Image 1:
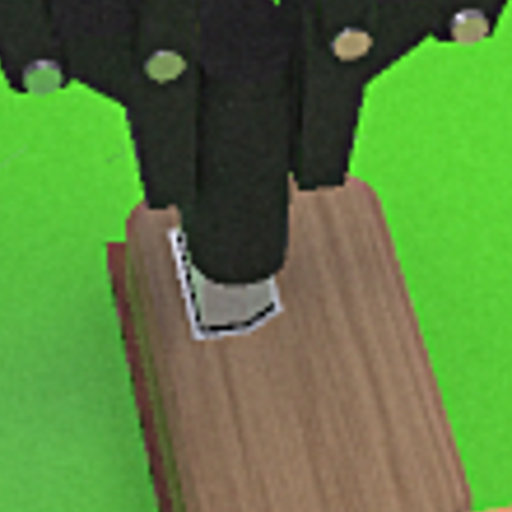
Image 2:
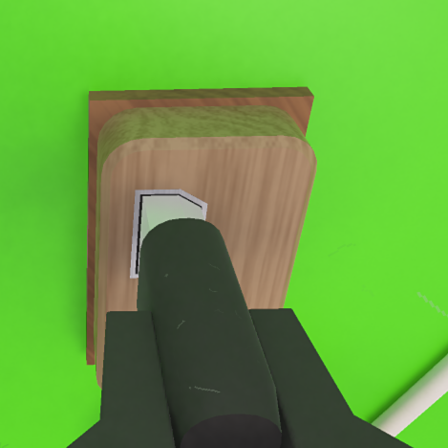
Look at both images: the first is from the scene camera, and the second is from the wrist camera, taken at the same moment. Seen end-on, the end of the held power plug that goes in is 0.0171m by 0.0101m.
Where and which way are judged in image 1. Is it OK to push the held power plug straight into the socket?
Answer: Yes. It's lined up and straight, so slide it straight in.
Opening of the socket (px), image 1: (227, 279)
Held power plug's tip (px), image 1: (227, 276)
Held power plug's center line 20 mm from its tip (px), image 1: (230, 176)
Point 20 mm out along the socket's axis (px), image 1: (230, 178)
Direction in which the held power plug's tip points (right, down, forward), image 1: [-0.01, 0.79, 0.61]
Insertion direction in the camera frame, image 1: [-0.01, 0.79, 0.61]
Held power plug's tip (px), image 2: (168, 234)
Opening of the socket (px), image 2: (167, 235)
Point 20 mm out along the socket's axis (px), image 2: (186, 312)
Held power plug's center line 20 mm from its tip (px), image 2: (187, 312)
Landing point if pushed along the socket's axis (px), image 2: (168, 234)
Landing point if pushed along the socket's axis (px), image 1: (227, 277)
